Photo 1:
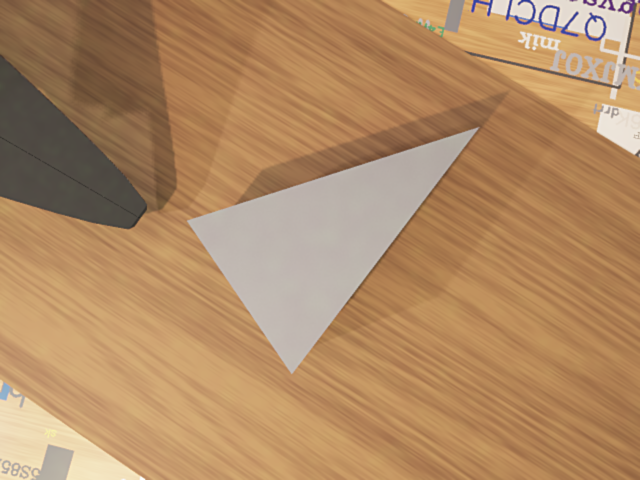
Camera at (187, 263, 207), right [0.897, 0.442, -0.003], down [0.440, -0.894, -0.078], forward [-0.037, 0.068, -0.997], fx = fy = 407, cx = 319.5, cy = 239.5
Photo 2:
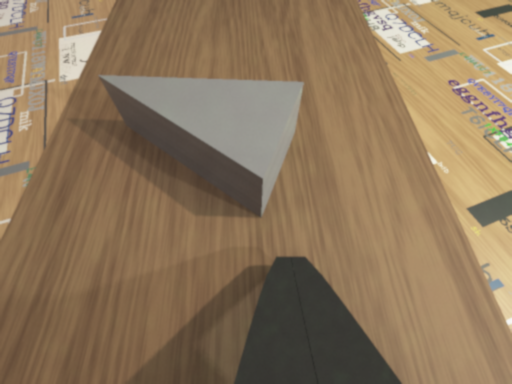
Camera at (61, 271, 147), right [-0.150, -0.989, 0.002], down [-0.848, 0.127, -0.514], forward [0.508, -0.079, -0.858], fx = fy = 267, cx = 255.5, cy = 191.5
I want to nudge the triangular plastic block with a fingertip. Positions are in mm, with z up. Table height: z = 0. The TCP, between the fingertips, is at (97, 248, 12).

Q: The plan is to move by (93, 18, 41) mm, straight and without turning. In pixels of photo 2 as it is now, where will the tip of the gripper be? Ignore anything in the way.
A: (229, 79)

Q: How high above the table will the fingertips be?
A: 53 mm

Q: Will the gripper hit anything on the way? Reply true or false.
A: true
